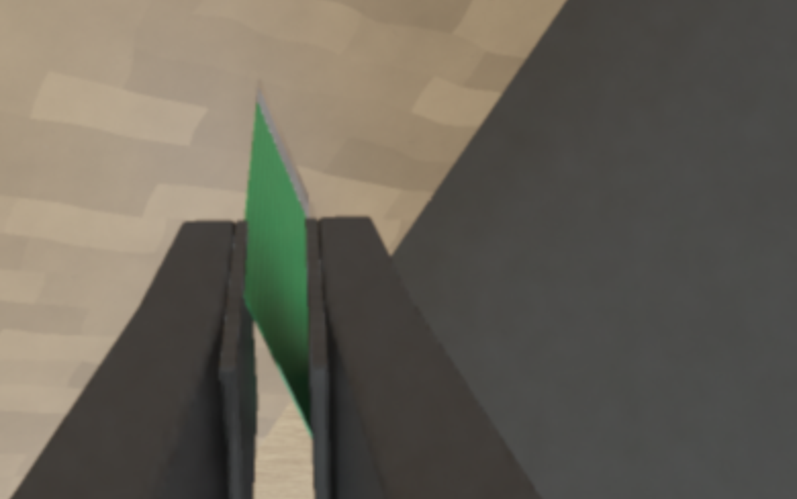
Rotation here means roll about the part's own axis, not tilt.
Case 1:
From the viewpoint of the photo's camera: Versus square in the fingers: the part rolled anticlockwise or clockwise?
Anticlockwise
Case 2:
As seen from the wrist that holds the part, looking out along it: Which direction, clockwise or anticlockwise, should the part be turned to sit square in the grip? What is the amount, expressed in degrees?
Clockwise, 20 degrees
